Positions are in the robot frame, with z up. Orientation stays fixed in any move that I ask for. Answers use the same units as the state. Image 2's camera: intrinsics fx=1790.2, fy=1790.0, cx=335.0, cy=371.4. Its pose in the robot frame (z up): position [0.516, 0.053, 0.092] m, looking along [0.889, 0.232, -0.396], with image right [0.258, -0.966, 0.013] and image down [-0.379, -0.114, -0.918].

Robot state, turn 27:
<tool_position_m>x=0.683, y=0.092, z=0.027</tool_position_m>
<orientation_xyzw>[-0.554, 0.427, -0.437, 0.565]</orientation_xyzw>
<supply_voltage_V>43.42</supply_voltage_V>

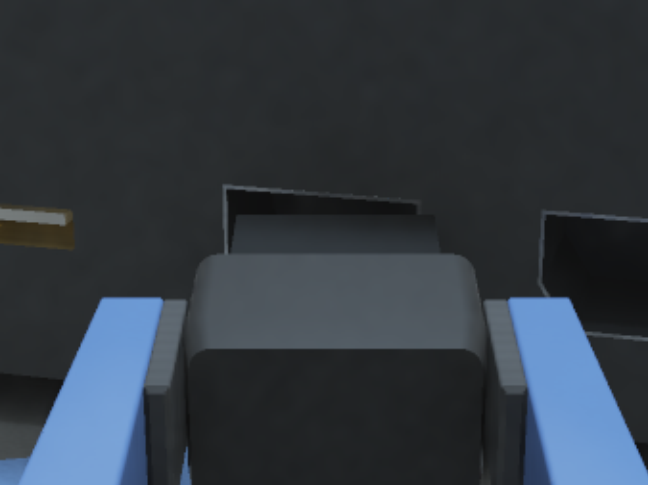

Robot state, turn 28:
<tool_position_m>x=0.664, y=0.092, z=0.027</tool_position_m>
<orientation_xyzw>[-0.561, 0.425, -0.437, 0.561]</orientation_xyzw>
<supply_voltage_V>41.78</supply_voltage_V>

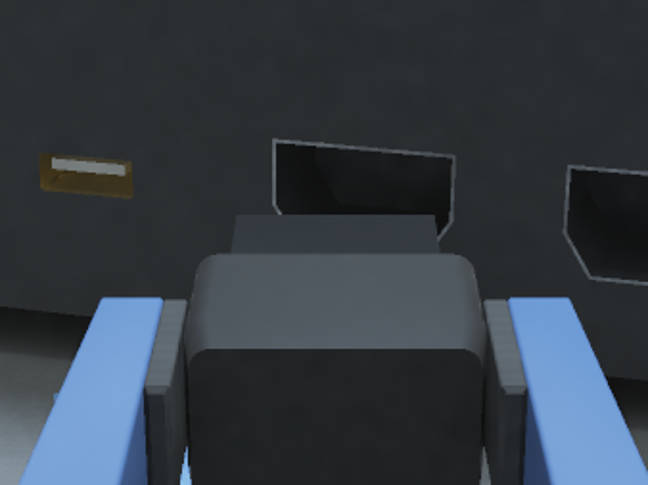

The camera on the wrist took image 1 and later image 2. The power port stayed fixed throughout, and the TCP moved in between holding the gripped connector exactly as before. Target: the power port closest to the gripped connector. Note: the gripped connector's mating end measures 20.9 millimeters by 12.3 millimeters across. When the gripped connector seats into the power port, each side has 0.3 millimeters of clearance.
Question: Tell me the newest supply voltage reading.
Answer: 41.78 V
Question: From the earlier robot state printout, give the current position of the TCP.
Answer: x=0.664, y=0.092, z=0.027
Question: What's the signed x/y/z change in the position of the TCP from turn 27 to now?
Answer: x=-0.019, y=0.000, z=0.000
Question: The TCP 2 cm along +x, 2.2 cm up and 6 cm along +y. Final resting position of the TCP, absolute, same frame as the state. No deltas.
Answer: x=0.684, y=0.152, z=0.049
